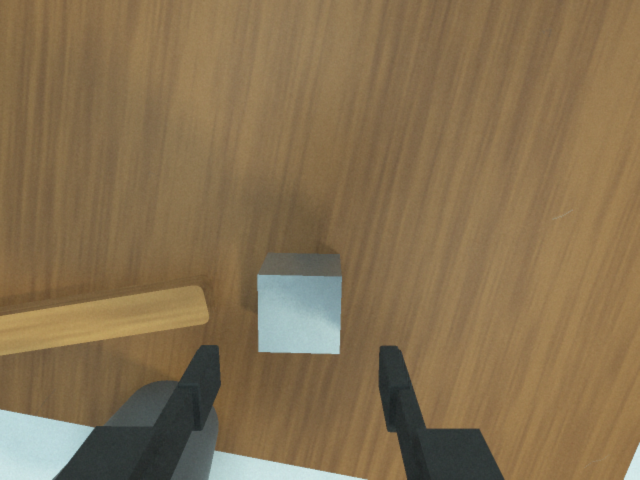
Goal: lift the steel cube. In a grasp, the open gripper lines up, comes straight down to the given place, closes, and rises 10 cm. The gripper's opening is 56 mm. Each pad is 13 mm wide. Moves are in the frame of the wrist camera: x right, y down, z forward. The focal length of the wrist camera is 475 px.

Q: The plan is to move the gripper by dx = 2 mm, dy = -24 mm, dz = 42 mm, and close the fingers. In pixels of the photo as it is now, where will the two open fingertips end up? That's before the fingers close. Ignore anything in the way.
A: (245, 286) and (372, 287)

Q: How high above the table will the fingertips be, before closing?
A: 17 mm

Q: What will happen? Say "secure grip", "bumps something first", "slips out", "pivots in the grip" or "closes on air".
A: secure grip
